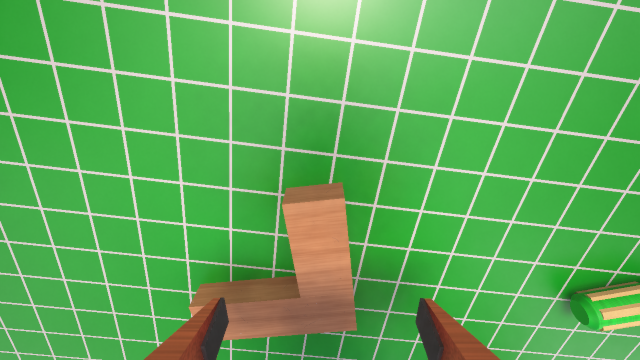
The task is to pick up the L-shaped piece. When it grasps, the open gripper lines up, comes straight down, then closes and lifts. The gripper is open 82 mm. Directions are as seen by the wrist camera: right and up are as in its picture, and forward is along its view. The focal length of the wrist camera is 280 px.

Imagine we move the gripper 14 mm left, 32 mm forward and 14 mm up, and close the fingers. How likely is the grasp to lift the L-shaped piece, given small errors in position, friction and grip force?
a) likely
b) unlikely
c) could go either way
a

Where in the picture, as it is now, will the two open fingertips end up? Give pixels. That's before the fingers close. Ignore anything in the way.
[220, 256] and [371, 256]

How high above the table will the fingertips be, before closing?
8 mm

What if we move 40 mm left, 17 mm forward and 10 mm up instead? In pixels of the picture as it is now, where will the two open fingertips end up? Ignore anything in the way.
[157, 273] and [323, 273]

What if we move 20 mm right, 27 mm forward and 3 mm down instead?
[282, 291] and [438, 291]

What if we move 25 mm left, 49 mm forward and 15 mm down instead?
[212, 296] and [347, 296]

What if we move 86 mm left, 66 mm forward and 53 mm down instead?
[131, 343] and [254, 343]

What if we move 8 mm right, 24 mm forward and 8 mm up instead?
[258, 271] and [417, 271]

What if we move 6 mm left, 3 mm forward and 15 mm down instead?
[215, 339] and [401, 340]
